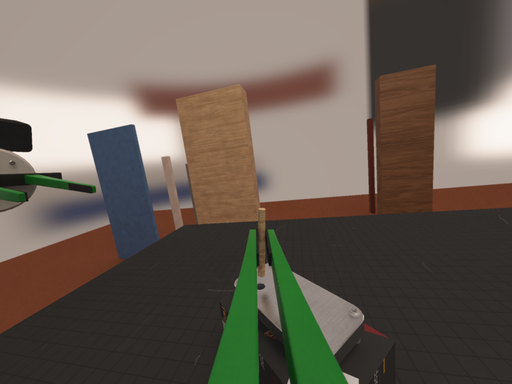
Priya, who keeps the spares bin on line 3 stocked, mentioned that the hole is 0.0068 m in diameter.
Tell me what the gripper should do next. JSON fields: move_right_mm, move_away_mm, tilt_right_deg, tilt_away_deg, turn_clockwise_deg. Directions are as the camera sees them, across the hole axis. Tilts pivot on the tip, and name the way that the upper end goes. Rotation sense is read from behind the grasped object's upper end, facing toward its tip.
{"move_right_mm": -1.8, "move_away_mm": 0.3, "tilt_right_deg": -7, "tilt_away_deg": 1, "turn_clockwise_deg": 0}
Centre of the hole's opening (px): (260, 286)
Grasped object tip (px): (261, 275)
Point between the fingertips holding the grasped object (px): (261, 233)
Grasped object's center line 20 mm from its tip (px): (261, 248)
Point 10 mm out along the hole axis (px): (258, 273)
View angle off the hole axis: 55 degrees
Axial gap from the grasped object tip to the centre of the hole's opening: 8 mm
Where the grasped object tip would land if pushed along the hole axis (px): (262, 285)
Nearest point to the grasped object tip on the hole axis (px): (258, 275)
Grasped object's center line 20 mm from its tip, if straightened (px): (257, 248)
